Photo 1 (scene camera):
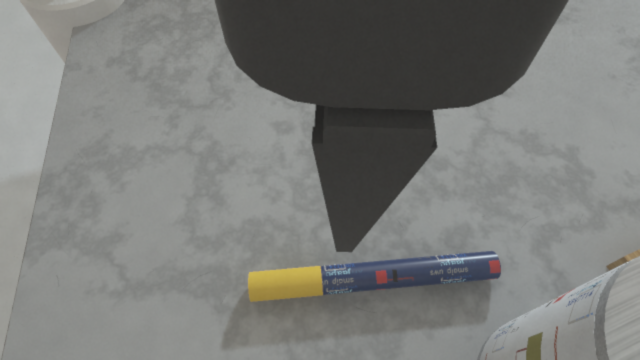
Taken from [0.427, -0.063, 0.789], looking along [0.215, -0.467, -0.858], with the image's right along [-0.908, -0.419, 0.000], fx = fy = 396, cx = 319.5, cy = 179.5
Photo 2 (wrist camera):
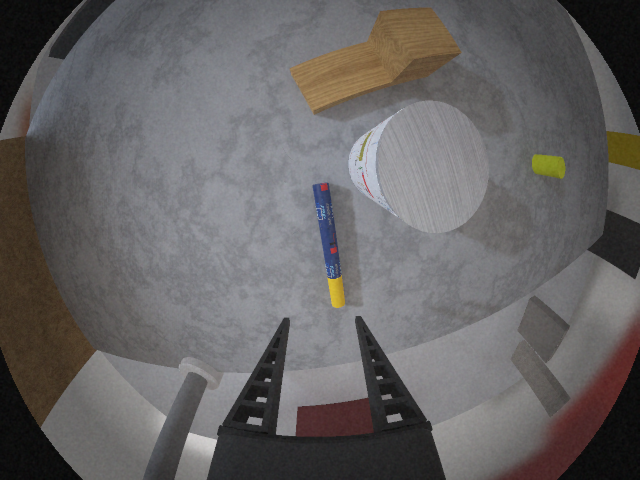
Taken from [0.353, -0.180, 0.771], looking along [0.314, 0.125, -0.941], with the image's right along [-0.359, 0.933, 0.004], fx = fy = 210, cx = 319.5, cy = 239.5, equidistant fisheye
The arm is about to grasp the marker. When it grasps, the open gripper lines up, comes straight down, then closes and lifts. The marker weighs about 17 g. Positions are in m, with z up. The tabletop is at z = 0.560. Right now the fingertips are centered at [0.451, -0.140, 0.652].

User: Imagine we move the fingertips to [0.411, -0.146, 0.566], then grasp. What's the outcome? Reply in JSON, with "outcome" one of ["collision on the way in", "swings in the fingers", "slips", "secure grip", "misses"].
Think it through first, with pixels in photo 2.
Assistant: Open fingertips: [306, 233] and [353, 232]
Their height above the table: 0.006 m
Way in: clear.
The fingers overlap it by 0.011 m from their tips.
Width at the pads: 0.016 m
Once gripped, the pads press on it about 5° from head-on.
Weight: about 17 g
Center of mass: [330, 251], 0.019 m horizontally from the middle of where it's gripped
The pads can hold that.
Answer: {"outcome": "secure grip"}
